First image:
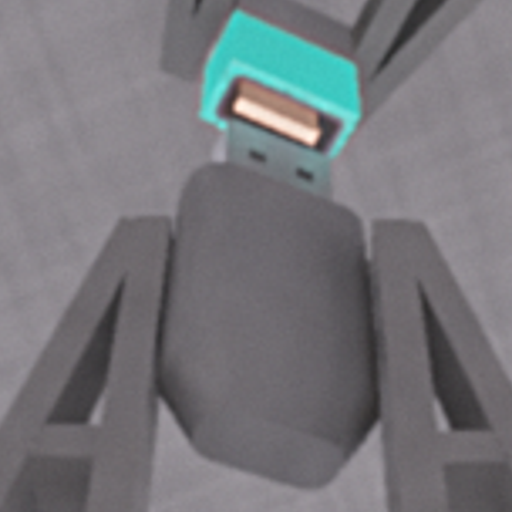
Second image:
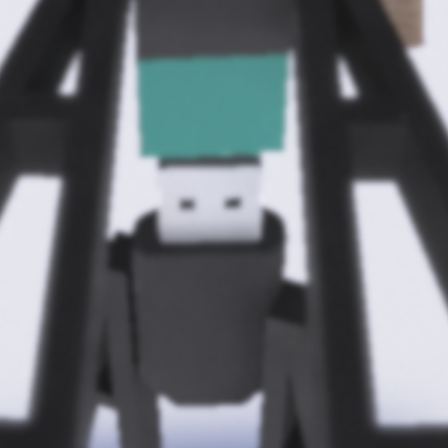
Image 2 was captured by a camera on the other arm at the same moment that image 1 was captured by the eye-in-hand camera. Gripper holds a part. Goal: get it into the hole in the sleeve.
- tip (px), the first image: (272, 153)
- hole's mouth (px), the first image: (280, 118)
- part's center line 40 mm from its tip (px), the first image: (269, 412)
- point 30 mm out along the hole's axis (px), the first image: (279, 284)
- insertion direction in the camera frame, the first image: [0.04, -0.60, 0.80]
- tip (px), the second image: (209, 154)
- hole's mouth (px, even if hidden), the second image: (209, 134)
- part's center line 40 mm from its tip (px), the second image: (209, 371)
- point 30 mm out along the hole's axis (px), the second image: (208, 315)
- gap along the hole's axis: 4 mm
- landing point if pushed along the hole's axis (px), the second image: (209, 123)
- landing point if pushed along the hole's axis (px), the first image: (273, 132)

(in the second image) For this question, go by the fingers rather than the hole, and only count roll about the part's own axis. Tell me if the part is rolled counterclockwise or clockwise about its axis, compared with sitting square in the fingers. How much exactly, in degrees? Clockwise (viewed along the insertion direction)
clockwise, 24°

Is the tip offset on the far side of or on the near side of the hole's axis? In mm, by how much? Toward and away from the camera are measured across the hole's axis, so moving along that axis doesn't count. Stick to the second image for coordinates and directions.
far side, 2 mm

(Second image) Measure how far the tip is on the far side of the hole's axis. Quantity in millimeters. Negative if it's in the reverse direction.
2

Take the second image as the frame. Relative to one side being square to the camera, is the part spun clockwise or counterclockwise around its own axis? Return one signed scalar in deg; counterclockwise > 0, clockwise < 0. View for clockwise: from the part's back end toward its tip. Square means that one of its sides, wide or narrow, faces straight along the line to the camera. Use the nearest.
-2

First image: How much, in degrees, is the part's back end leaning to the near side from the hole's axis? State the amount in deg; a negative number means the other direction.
0
